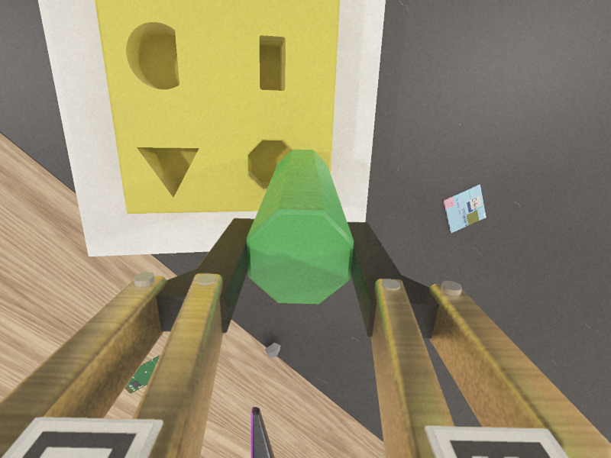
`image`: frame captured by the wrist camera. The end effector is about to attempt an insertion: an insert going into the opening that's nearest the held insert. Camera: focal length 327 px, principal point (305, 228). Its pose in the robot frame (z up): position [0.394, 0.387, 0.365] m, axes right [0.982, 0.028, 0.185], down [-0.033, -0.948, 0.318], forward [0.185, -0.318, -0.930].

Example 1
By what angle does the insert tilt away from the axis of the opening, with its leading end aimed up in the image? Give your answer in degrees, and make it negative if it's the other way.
2.9

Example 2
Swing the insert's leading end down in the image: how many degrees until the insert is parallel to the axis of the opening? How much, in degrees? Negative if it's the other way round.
2.9

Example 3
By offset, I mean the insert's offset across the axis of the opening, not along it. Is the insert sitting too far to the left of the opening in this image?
No

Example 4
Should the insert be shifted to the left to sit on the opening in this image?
Yes

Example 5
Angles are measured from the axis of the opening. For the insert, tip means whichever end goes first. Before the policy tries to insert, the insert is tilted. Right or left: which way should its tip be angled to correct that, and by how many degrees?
Left, 10.6 degrees

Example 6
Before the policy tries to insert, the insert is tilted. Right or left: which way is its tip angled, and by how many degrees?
Right, 10.6 degrees

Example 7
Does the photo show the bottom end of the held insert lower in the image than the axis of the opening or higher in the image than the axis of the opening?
Lower

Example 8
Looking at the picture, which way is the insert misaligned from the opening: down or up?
Down

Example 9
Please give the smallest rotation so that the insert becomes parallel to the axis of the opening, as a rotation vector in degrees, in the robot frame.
[-3, 10, 0]

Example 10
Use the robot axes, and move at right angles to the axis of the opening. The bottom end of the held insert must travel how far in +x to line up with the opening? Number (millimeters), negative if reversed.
-19.8

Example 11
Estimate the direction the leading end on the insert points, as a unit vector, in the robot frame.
[0.18, 0.06, -0.98]
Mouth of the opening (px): (272, 165)
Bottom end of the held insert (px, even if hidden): (302, 174)
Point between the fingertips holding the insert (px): (300, 232)
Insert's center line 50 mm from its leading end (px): (301, 193)
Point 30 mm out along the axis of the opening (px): (277, 171)
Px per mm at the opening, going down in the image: 1.4
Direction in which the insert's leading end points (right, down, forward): [0.00, -0.37, 0.93]
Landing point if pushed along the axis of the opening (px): (299, 171)
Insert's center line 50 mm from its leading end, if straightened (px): (318, 188)
